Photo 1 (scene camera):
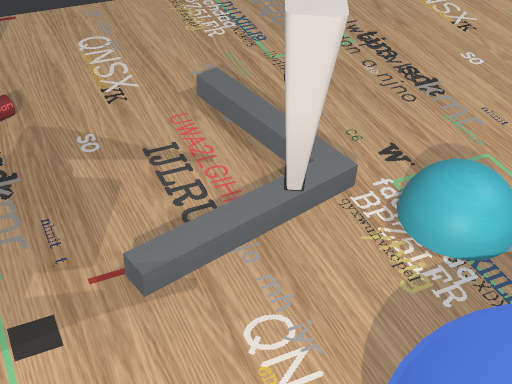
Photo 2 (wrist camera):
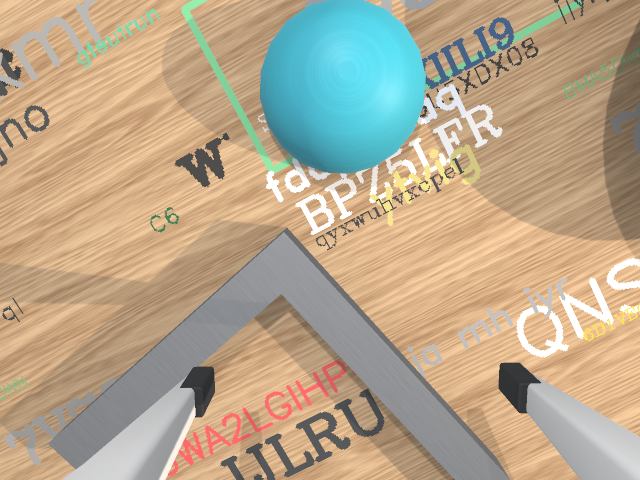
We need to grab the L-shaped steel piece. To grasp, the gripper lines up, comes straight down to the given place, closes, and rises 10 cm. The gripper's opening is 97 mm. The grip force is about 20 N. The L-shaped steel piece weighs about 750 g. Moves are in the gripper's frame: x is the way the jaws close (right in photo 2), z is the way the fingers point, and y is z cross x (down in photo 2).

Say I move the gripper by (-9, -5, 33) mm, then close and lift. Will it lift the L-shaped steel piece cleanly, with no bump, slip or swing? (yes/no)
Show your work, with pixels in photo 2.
Open fingertips: (212, 330) and (444, 327)
Their height above the table: 28 mm
Way in: clear.
Between the pads: nothing. They close 11 mm short of it.
Answer: no

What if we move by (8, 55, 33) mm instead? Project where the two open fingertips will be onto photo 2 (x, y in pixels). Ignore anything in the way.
(257, 461) and (478, 458)

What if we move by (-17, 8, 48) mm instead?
(205, 347) and (416, 344)

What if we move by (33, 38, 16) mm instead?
(314, 451) and (561, 448)

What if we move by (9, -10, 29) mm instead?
(254, 323) and (492, 320)
